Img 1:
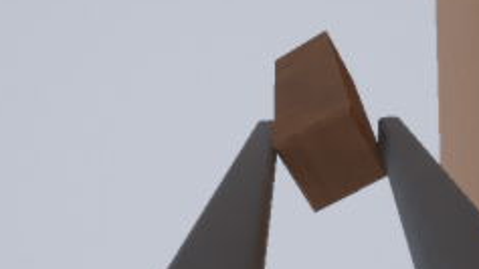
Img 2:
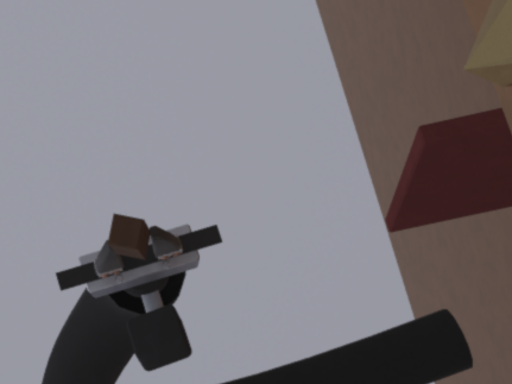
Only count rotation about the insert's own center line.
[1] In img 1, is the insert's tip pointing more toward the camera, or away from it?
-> Away

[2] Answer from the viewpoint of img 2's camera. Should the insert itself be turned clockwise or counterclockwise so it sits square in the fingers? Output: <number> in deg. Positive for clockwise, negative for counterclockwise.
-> -28.5

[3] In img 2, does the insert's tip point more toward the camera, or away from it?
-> Toward

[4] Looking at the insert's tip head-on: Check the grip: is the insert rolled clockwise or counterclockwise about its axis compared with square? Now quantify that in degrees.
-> Clockwise, 28.5°

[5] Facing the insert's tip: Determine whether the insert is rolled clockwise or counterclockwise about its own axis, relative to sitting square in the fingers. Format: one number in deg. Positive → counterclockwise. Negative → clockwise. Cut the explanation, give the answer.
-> -28.5

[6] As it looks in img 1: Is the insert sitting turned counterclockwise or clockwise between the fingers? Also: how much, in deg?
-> Counterclockwise, 28.5°
